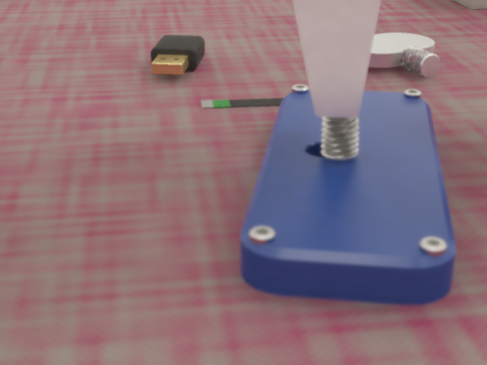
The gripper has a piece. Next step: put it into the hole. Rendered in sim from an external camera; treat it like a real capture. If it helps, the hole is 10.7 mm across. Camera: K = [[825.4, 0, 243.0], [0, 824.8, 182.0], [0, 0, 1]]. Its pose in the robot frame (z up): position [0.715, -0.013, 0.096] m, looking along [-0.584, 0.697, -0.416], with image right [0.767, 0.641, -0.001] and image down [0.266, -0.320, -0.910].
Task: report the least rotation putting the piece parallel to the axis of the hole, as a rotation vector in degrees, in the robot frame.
[0, 2, 0]

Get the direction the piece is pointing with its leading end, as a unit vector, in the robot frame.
[0.04, 0.00, -1.00]

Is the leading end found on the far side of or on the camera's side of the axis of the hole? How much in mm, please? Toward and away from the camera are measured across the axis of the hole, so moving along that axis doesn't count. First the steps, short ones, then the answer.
Leading end at (339, 153), hole at (325, 149)
Gap along the axis ≈ 0.7 mm
Pushed straight in, it lands at (339, 156)
Its miss has a component of 6.1 px towards the camera
Scale that way ≈ 1.41 px/mm
Offset = 6.1 / 1.41 = 4.3 mm
=> camera's side, 4.3 mm

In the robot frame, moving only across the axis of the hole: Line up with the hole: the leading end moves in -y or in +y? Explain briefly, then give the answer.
Move right ≈ -4.0 mm, along [0.84, 0.55, 0.00]
Move away from the camera ≈ 4.4 mm, along [-0.55, 0.84, 0.00]
y: -4.0 × 0.55 + 4.4 × 0.84 = 1.5 mm
=> +y

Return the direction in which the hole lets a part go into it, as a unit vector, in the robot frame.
[0.00, 0.00, -1.00]

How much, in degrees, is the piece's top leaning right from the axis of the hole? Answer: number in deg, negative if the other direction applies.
-2

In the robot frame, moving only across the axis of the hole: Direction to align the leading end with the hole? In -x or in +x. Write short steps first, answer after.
Move right ≈ -4.0 mm, along [0.84, 0.55, 0.00]
Move away from the camera ≈ 4.4 mm, along [-0.55, 0.84, 0.00]
x: -4.0 × 0.84 + 4.4 × -0.55 = -5.8 mm
=> -x
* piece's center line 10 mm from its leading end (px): (340, 118)
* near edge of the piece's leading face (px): (339, 160)
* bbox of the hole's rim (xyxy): [305, 142, 344, 157]
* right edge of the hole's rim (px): (344, 150)
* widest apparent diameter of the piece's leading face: 36 px
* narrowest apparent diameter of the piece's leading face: 13 px
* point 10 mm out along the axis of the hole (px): (326, 114)
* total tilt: 2°
